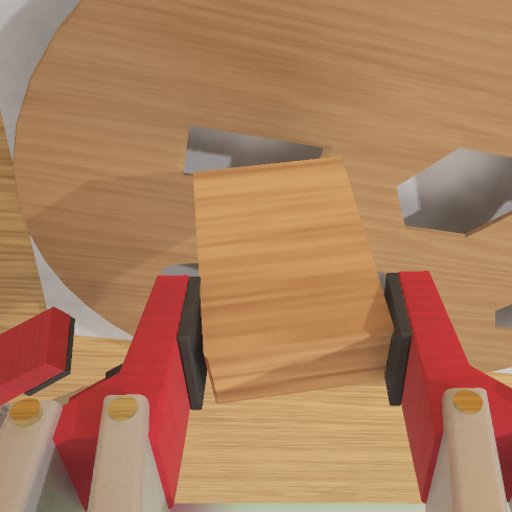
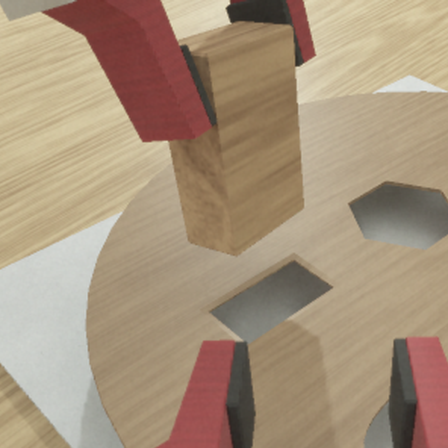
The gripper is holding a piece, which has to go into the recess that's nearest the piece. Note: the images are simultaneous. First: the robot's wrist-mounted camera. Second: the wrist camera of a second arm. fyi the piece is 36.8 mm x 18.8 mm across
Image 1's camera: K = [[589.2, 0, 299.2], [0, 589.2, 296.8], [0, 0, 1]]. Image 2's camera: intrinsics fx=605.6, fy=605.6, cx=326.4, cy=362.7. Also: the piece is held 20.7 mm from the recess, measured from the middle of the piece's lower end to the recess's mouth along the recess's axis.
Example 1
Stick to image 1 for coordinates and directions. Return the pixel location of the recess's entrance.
(251, 163)
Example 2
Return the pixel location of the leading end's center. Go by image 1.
(269, 191)
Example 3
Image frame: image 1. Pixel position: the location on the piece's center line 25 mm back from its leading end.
(282, 262)
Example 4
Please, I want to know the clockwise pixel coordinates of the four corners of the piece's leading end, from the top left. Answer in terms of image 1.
(196, 172), (338, 156), (335, 208), (205, 223)
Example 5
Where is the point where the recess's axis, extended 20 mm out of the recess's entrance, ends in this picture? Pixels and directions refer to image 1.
(250, 217)
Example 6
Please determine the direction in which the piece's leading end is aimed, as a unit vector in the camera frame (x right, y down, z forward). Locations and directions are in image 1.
[-0.15, -0.77, 0.62]
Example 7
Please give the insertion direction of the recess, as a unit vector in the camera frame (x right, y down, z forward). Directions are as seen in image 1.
[-0.02, -0.86, 0.50]
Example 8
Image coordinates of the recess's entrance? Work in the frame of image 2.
(272, 297)
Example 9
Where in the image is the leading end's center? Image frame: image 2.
(249, 226)
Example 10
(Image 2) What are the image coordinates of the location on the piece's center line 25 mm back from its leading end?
(239, 148)
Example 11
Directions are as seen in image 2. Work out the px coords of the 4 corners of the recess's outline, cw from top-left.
(207, 309), (293, 257), (334, 285), (247, 342)
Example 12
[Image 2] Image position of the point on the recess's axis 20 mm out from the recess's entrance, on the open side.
(269, 250)
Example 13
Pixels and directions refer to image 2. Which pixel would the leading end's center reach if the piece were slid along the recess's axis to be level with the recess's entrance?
(253, 275)
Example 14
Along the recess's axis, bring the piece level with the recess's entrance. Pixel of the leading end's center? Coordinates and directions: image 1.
(270, 133)
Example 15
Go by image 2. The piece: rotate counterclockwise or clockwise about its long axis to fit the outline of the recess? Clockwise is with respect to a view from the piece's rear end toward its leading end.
Clockwise
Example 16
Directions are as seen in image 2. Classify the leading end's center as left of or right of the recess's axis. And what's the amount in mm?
Left, 5.7 mm
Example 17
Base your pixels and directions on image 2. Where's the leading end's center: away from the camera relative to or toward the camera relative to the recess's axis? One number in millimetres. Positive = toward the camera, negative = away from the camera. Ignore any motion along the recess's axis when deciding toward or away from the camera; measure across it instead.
-11.9
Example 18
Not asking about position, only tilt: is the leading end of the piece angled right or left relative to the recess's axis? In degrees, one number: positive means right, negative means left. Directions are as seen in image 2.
+2
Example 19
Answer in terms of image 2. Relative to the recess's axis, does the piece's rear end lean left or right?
Left
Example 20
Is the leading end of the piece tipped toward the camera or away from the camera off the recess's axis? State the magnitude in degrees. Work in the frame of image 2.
Toward, 11°
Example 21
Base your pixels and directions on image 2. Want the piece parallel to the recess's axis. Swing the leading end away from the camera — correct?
Yes
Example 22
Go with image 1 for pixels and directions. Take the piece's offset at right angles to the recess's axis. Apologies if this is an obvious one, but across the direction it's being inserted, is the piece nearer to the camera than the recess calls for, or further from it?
nearer
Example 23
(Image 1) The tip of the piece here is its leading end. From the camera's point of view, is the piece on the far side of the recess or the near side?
The near side
